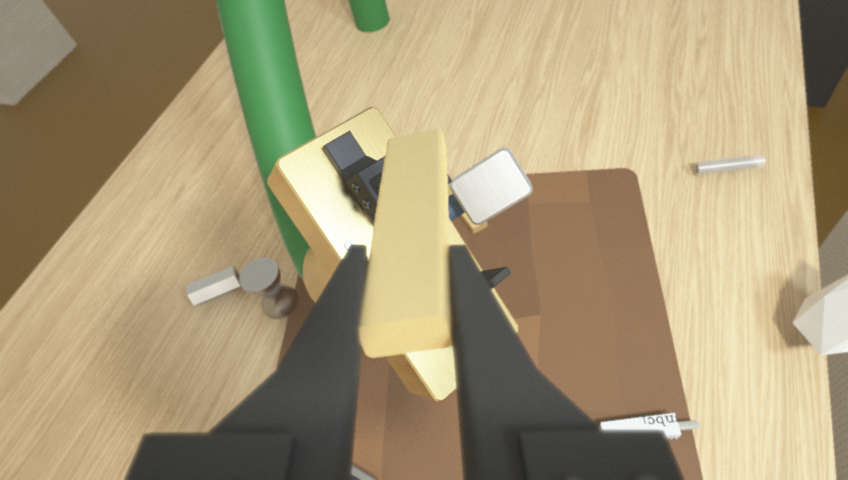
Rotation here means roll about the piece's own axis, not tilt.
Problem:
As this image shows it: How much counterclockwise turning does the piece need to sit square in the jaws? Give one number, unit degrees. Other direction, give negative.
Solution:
-13
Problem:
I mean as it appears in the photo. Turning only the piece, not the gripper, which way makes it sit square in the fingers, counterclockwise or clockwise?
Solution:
clockwise
